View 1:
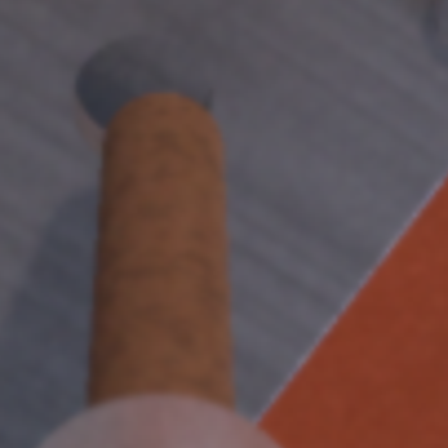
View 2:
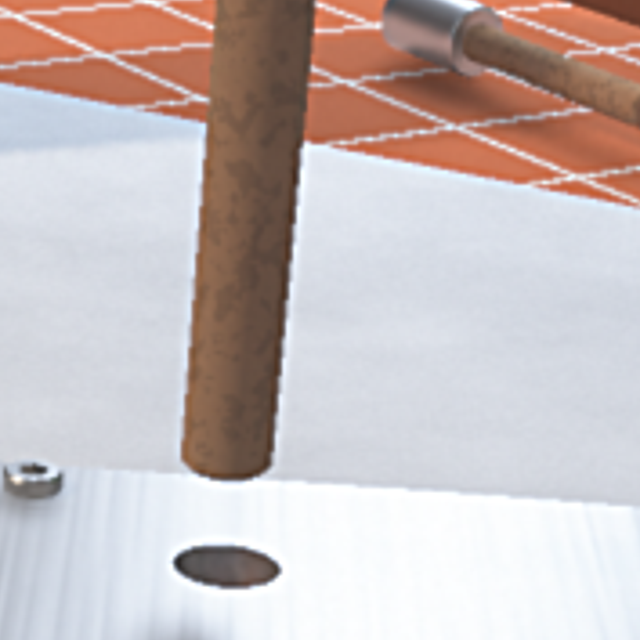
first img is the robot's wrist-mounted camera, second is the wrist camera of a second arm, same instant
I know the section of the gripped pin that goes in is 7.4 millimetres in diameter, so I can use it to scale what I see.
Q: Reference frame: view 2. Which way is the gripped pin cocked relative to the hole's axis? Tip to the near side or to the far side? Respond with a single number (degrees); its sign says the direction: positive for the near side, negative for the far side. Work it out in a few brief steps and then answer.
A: If it were straight, the gripped pin would be seen about 68° from end-on
It's seen about 68° from end-on
Its tail end leans 68 - 68 = 0°
=> 0

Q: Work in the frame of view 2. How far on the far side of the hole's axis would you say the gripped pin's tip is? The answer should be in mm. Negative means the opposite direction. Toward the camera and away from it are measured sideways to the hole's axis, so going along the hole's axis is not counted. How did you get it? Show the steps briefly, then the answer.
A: View 2: tip at (225, 468), hole at (227, 566)
View 1: tip at (163, 146), hole at (141, 103)
Let g be the gap along the axis, d the offset away from view 2's camera, and s the offset to the right in view 2
s ≈ -0.8 mm
In view 2 it looks 7.8 mm out along the axis: 0.91 g + 0.41 d = 7.8
In view 1 it looks 1.4 mm across the axis (right is positive): 0.83 d - 0.56 s = 1.4
Solving: g = 8.1 mm, d = 1.1 mm
=> 1.1

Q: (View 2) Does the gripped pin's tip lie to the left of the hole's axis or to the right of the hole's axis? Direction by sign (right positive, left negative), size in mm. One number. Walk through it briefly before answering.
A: Tip at (225, 468), hole at (227, 566)
Gap along the axis ≈ 8.0 mm
Pushed straight in, it lands at (217, 559)
Its miss has a component of 9.7 px left
Scale that way ≈ 12.26 px/mm
Offset = 9.7 / 12.26 = 0.8 mm
=> -0.8
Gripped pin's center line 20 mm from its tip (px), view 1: (161, 269)
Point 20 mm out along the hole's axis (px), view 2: (247, 331)
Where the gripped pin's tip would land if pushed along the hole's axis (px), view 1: (163, 103)
